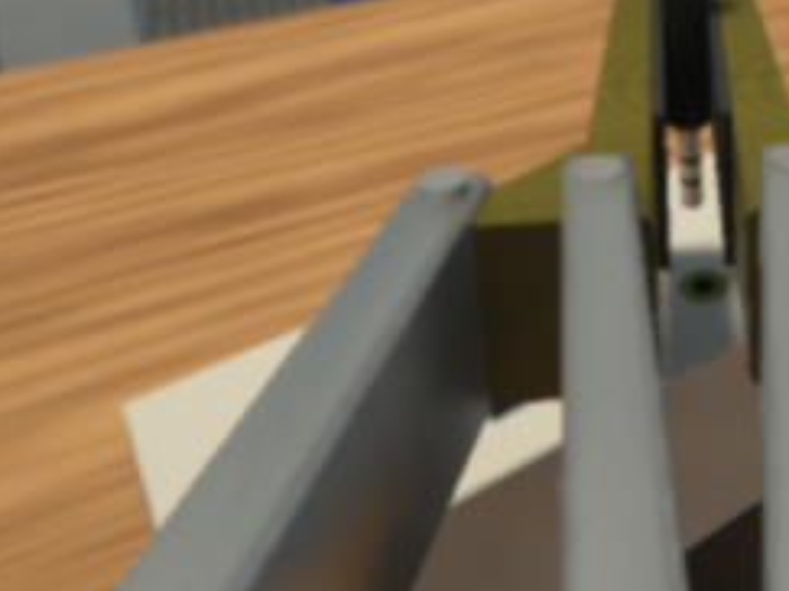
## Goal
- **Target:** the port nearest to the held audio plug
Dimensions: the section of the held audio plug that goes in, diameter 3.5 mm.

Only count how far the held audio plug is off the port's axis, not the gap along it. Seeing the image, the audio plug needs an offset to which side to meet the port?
The right
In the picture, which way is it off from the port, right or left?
left
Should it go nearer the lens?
Yes
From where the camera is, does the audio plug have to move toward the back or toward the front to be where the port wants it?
front
